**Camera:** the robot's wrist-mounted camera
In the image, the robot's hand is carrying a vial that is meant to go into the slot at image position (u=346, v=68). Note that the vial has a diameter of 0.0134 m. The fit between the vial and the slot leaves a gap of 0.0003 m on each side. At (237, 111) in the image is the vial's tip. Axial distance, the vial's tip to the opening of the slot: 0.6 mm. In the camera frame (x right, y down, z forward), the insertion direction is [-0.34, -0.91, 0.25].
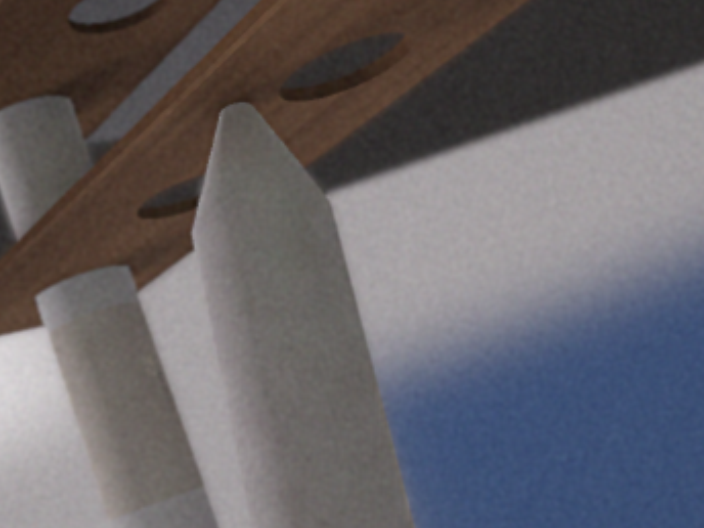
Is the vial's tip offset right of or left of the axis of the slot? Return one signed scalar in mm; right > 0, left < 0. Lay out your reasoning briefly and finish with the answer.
Tip at (237, 111), slot at (346, 68)
Gap along the axis ≈ 0.6 mm
Pushed straight in, it lands at (235, 106)
Its miss has a component of 117.1 px left
Scale that way ≈ 10.29 px/mm
Offset = 117.1 / 10.29 = 11.4 mm
Answer: -11.4
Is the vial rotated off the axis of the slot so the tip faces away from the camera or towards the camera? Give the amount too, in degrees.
12 degrees away
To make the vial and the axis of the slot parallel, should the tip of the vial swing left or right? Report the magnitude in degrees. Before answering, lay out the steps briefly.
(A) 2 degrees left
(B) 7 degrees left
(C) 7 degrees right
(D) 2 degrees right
Tip at (237, 111)
30 mm back along its center line: (304, 405)
If it were straight, that would be at (350, 404)
The difference has a component of 38.5 px left
At about 11.19 px/mm, that's 38.5 / 11.19 = 3.4 mm
Its tail end leans asin(3.4 / 30) = 7° that way, so its tip points right
Answer: B
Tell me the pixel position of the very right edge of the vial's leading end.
(253, 106)
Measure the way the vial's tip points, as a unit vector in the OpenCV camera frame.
[-0.18, -0.88, 0.43]
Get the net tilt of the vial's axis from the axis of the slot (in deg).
14
